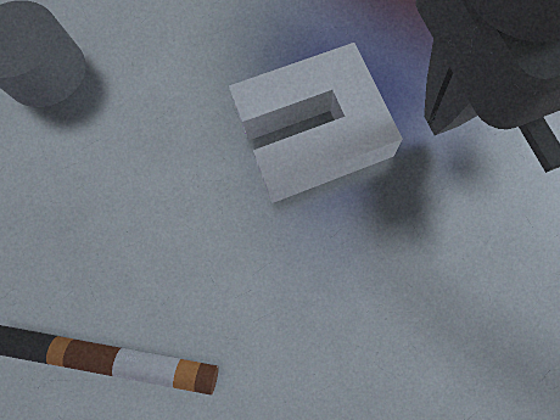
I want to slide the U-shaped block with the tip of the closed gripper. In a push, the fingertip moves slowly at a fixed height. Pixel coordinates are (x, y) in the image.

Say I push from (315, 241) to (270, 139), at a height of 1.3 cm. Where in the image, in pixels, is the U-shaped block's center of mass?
(317, 120)

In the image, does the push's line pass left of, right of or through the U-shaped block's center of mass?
Left of it

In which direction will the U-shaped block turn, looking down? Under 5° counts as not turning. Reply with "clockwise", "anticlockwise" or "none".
clockwise
